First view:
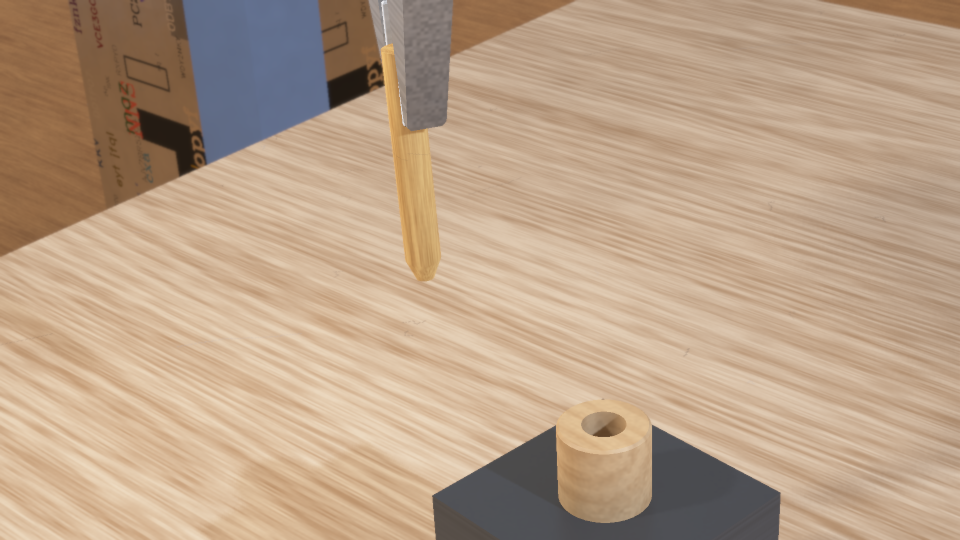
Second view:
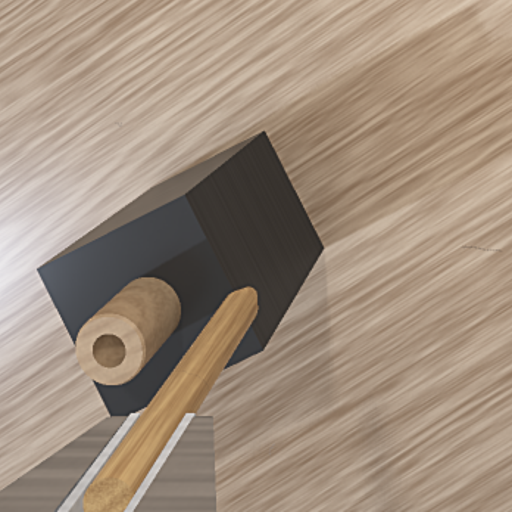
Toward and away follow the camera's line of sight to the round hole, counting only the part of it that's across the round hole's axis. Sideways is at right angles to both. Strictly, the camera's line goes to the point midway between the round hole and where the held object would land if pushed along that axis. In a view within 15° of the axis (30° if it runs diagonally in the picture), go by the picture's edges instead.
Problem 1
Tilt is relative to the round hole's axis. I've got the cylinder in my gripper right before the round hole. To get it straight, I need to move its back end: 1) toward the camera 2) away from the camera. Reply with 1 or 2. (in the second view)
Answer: 2

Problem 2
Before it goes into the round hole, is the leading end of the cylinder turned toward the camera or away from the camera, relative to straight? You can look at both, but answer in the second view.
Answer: away

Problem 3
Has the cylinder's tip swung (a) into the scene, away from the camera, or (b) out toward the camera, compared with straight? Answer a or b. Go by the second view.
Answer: a

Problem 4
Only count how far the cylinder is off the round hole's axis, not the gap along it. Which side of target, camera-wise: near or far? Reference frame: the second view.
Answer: Near.

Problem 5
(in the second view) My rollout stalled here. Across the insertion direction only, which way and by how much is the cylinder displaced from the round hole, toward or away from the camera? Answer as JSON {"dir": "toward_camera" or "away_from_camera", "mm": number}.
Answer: {"dir": "toward_camera", "mm": 34.4}

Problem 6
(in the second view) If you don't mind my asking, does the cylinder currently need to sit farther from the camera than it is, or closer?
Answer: farther

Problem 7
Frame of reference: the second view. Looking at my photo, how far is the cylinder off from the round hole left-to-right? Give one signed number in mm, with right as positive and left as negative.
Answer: +12.2 mm
